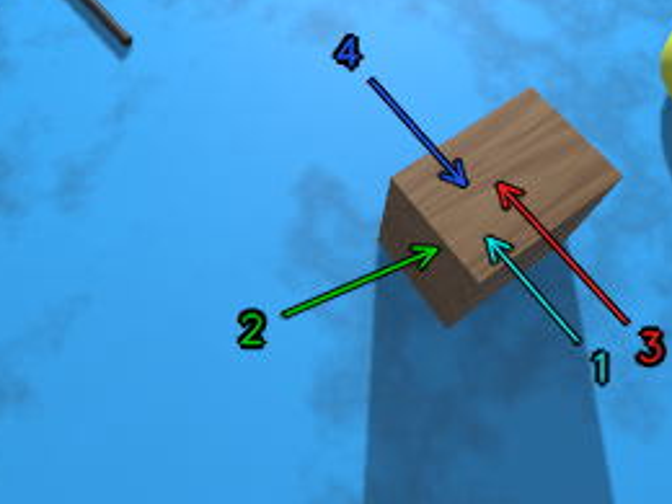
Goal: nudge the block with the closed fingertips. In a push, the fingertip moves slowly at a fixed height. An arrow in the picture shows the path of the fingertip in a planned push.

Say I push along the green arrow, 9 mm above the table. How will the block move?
It slides along with almost no turn.

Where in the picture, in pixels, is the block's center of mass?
(487, 211)

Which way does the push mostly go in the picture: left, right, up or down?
right

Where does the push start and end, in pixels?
From (285, 314) to (436, 249)
